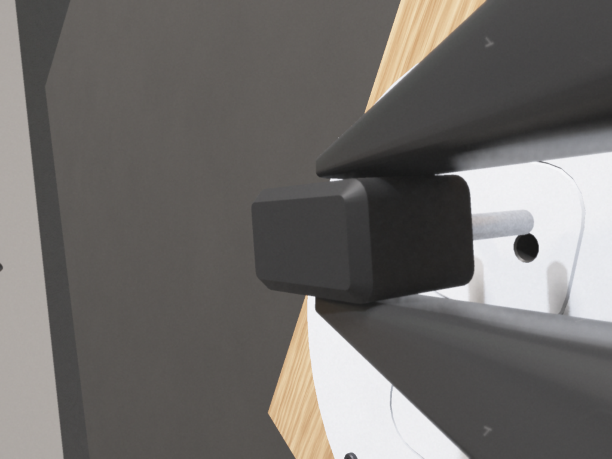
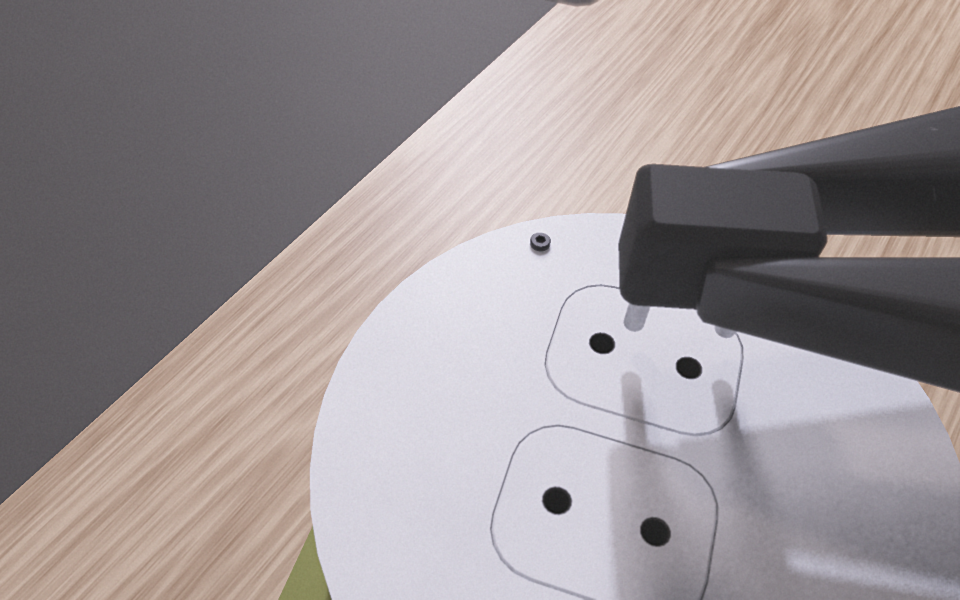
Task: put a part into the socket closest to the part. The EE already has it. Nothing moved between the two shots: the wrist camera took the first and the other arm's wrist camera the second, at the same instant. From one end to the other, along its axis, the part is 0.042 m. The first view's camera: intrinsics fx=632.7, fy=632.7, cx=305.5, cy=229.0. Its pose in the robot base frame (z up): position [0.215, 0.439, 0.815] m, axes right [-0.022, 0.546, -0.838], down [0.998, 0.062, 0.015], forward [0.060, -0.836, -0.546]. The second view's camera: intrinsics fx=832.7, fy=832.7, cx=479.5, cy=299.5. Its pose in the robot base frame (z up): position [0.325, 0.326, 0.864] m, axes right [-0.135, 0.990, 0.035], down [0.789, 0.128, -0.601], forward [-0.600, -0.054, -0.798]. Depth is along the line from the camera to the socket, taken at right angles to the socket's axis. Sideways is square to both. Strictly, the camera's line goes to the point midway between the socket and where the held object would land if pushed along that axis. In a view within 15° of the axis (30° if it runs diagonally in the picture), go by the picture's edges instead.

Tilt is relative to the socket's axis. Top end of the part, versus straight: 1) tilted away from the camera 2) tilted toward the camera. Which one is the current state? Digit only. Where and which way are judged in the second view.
2
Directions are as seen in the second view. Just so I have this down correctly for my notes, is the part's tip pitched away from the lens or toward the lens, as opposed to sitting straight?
Away
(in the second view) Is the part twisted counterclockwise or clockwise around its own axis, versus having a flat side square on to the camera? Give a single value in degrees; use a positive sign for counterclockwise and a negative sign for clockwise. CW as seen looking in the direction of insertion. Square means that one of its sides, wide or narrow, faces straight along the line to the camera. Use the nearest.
22
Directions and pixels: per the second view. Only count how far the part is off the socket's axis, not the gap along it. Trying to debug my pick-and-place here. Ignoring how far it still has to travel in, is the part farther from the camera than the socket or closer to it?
Farther
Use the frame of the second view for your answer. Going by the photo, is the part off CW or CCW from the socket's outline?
It's off 14° CCW.
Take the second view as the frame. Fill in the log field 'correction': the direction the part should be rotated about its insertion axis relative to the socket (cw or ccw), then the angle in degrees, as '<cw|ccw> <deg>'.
cw 14
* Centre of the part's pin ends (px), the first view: (483, 222)
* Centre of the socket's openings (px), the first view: (487, 235)
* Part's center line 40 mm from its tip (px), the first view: (303, 240)
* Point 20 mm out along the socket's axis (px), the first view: (413, 237)
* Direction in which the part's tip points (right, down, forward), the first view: [0.84, -0.08, 0.53]
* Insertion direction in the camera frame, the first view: [0.84, -0.01, 0.55]
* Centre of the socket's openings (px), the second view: (645, 355)
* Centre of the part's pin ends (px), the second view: (678, 327)
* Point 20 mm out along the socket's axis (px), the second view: (664, 299)
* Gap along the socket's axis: 7.6 mm
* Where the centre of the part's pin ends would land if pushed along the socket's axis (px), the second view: (670, 347)
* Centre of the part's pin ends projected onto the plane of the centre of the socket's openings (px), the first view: (510, 222)
